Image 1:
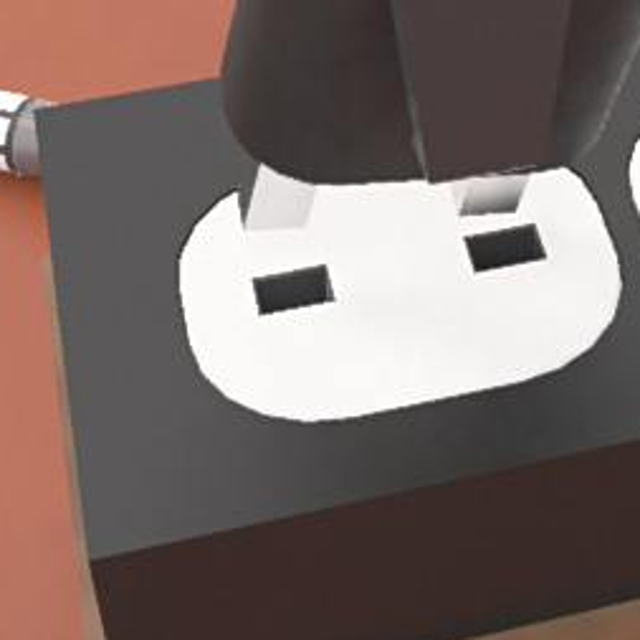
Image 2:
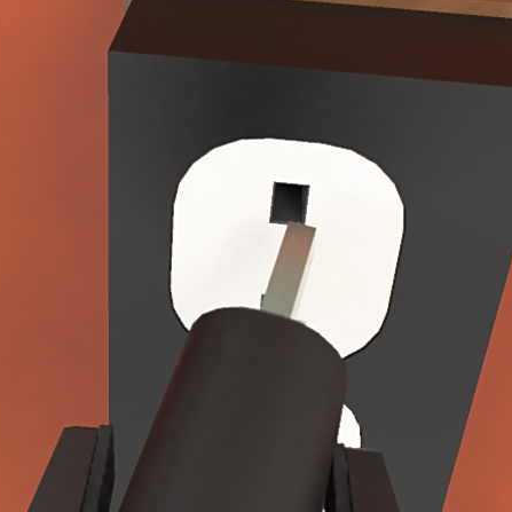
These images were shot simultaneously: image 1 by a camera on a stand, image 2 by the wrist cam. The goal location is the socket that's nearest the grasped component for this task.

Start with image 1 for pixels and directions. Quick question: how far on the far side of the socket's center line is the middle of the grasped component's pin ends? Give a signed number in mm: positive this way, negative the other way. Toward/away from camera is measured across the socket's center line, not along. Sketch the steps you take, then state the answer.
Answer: Image 1: tip at x=377, y=208, socket at x=400, y=268
Image 2: tip at x=297, y=284, socket at x=282, y=261
Let g be the gap along the axis, d the offset away from image 1's camera, and s the offset to the right in image 1
s ≈ -1.8 mm
In image 1 it looks 6.1 mm out along the axis: 0.7 g + 0.72 d = 6.1
In image 2 it looks 2.4 mm across the axis (right is positive): 0.98 d - 0.21 s = 2.4
Solving: g = 6.6 mm, d = 2.1 mm
Answer: +2.1
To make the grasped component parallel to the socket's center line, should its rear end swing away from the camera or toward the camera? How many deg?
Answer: 10 degrees away
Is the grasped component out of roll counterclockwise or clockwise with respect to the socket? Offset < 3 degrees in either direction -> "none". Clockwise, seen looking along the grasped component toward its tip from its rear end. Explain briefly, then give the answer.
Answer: Across its tip, its midline runs from x=238, y=218 to x=510, y=200
Matched to the socket, that would run from x=238, y=215 to x=510, y=202
So it's rolled about 1° counterclockwise
Answer: none
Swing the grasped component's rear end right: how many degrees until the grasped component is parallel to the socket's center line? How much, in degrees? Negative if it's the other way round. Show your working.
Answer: Tip at x=377, y=208
10 mm back along its center line: x=397, y=149
If it were straight, that would be at x=371, y=135
The difference has a component of 24.5 px right
At about 10.26 px/mm, that's 24.5 / 10.26 = 2.4 mm
Its rear end leans asin(2.4 / 10) = 14° that way, so its tip points left
Answer: -14
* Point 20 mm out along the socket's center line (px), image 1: x=389, y=123
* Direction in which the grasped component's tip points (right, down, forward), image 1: [-0.28, 0.66, 0.70]
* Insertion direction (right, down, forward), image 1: [-0.02, 0.78, 0.62]
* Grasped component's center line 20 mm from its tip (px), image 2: x=262, y=404
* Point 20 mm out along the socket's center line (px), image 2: x=279, y=357
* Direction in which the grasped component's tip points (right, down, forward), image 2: [0.31, -0.60, 0.73]
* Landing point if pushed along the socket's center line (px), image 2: x=297, y=255
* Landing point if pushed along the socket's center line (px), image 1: x=381, y=255
